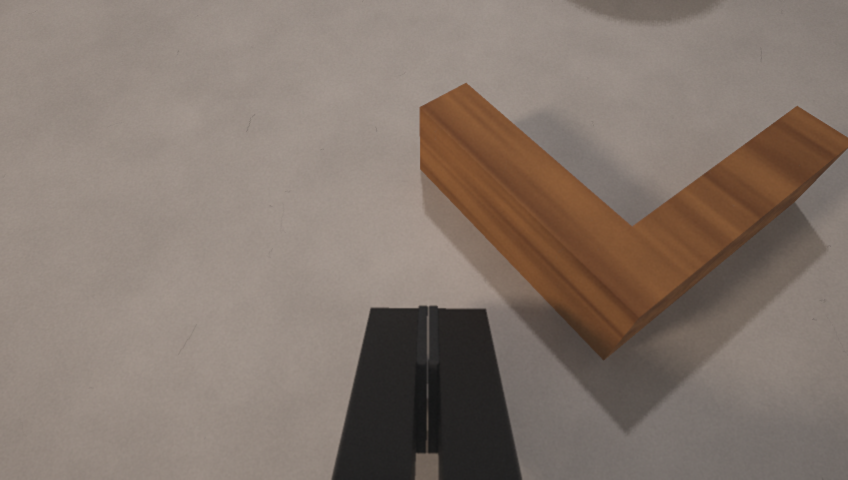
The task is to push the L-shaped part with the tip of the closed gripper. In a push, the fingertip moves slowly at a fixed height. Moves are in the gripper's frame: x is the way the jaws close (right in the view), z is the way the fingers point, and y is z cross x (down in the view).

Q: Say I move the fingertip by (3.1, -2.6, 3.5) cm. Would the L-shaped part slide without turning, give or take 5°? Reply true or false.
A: false

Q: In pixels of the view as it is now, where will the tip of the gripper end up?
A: (537, 202)

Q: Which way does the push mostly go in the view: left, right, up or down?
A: up
